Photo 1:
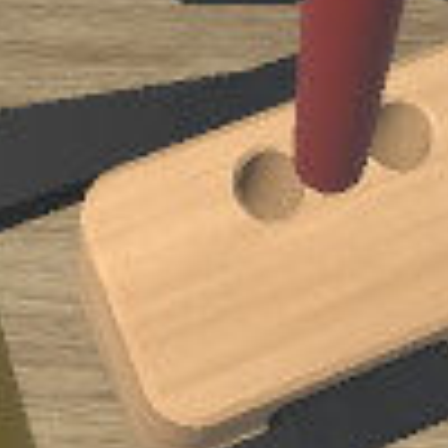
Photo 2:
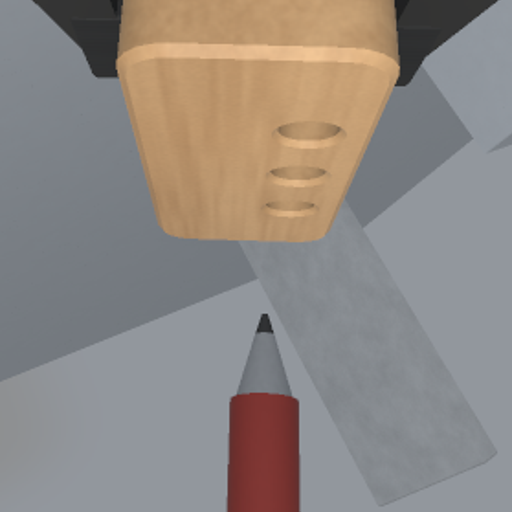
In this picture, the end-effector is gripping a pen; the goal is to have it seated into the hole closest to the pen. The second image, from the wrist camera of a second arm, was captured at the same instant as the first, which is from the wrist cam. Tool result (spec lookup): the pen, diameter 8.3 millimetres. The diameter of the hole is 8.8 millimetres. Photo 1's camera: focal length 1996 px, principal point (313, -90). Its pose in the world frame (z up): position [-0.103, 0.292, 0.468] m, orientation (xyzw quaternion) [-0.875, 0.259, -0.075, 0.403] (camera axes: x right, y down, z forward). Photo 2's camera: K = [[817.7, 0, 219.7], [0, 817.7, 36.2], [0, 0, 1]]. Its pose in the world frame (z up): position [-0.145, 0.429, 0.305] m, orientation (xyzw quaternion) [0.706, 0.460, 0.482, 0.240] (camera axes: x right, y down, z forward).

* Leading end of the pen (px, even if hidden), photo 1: (327, 175)
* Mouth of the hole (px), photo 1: (272, 182)
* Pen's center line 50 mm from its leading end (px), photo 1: (342, 72)
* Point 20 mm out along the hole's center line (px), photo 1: (292, 141)
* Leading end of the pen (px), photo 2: (264, 314)
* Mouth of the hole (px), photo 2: (308, 135)
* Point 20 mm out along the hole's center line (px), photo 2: (311, 281)
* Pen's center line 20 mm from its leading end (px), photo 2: (263, 492)
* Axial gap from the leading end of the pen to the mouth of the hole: 24.0 mm
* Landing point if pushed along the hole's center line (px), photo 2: (265, 137)
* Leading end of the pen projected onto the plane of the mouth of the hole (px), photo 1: (301, 220)
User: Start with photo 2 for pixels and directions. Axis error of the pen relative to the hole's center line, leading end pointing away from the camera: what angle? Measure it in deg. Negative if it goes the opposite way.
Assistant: 7
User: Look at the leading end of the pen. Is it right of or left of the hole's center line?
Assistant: Left
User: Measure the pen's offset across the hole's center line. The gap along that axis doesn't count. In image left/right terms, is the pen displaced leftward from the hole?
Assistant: Yes
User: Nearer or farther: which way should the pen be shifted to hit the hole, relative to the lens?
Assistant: Nearer
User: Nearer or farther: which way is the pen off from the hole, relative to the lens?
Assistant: Farther
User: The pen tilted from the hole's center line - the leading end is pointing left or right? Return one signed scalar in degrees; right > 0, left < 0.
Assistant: 0
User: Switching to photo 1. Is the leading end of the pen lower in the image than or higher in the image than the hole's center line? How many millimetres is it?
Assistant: Lower, 4.9 mm
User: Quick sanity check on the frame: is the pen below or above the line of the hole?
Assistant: Below
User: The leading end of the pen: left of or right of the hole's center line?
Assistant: Right
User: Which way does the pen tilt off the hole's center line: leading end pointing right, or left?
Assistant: Right
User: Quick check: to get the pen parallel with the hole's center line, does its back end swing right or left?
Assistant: Right
